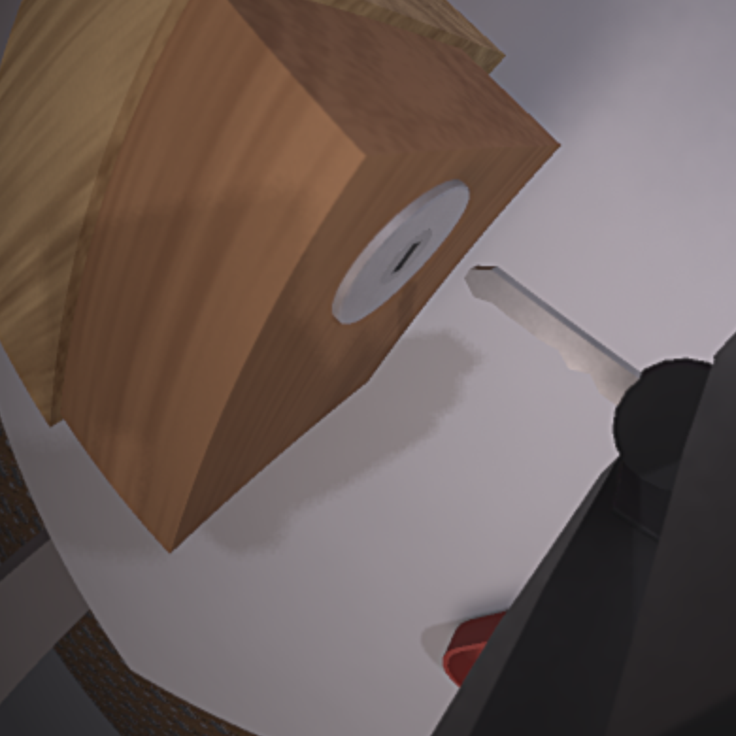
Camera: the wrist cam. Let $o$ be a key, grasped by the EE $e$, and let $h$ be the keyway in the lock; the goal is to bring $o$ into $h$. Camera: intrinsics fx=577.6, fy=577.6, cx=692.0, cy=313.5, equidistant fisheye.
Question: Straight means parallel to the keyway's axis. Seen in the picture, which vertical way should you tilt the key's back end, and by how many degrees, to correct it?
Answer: Down, 7°
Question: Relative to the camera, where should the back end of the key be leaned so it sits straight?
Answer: Away from the camera
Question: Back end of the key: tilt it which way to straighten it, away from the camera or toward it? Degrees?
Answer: Away from the camera, 4°
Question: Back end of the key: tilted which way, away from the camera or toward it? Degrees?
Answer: Toward the camera, 4°
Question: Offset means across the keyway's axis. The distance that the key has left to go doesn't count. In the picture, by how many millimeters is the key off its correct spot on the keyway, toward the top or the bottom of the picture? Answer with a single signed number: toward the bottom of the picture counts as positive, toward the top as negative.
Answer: -6 mm
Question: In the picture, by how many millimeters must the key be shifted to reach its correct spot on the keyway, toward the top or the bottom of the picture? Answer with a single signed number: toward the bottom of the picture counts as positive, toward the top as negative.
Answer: +6 mm
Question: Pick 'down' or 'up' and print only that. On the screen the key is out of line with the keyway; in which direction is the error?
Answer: up
